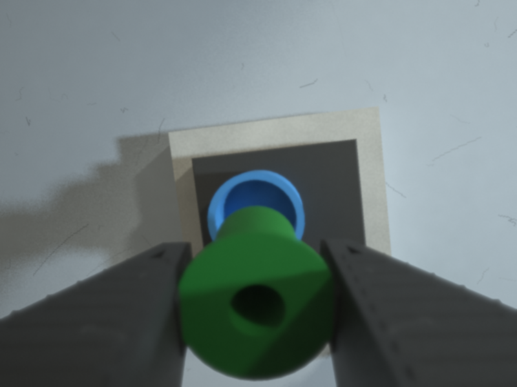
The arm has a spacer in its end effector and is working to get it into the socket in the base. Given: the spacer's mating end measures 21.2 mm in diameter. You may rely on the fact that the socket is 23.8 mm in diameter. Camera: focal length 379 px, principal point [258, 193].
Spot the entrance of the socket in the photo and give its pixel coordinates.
[255, 220]

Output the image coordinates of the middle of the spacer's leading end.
[255, 245]

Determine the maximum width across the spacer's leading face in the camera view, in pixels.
82 px

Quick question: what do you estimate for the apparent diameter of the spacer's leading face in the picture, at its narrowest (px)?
77 px

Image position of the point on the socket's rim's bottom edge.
[255, 260]

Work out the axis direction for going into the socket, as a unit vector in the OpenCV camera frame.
[0.09, -0.10, 0.99]

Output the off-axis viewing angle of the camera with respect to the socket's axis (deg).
11 degrees

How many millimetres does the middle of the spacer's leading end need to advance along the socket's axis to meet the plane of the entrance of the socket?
Can't tell exactly from nearly end-on: probably 8 to 20 mm. A side view would help.

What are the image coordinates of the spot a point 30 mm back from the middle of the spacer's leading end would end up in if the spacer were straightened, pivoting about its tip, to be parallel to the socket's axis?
[240, 284]

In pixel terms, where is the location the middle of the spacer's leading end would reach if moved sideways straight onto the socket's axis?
[251, 228]

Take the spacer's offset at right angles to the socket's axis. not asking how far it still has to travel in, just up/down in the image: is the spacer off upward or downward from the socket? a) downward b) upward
a

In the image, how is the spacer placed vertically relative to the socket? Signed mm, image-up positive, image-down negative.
-4.5 mm

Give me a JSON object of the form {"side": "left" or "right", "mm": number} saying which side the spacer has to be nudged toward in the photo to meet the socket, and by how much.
{"side": "left", "mm": 1.2}

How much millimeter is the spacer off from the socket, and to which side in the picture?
1.2 mm to the right

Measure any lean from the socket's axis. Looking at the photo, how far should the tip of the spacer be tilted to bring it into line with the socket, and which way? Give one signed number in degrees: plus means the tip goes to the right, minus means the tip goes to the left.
6°

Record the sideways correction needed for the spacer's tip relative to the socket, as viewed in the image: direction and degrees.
Right, 6°

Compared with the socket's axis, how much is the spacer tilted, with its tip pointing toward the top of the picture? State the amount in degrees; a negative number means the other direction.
7

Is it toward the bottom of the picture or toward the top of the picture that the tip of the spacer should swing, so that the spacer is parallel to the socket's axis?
down
